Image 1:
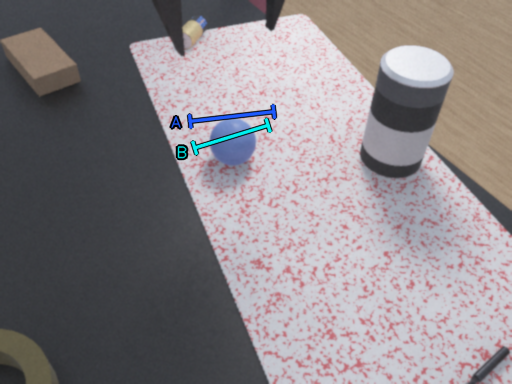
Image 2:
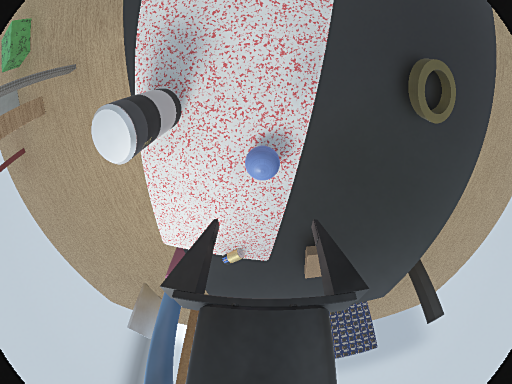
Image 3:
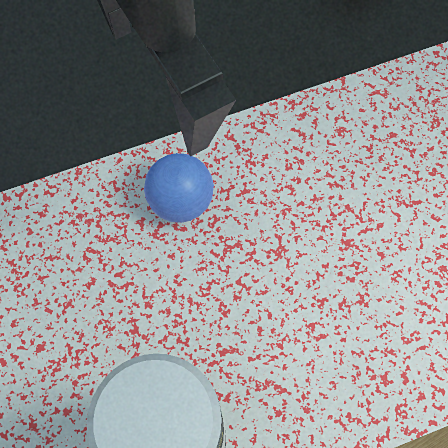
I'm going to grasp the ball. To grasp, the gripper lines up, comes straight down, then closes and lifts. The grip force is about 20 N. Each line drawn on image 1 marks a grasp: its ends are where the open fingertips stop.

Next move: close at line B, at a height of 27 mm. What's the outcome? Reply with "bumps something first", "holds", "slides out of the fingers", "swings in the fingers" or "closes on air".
holds

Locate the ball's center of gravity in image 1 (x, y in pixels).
(232, 141)
